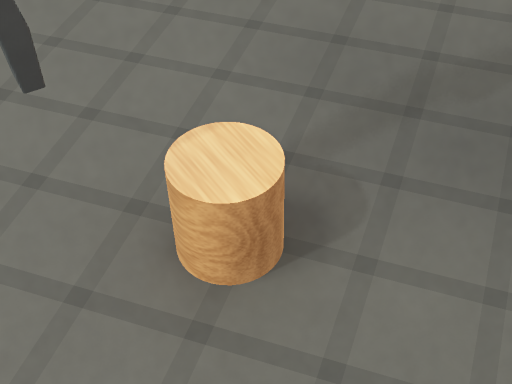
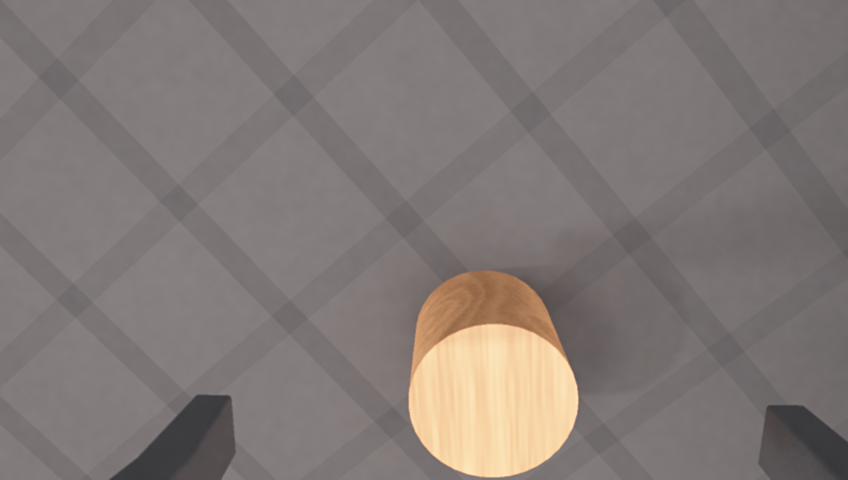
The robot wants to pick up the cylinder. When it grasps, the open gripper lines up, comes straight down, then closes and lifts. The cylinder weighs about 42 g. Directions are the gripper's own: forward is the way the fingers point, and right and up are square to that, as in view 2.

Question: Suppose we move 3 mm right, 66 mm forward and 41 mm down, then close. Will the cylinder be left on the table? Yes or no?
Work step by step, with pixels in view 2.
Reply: Open fingertips: (320, 434) and (651, 440)
Their height above the table: 25 mm
Way in: clear.
The fingers overlap it by 21 mm from their tips.
They only catch its edge, so the first finger pushes it aside.
Answer: Yes
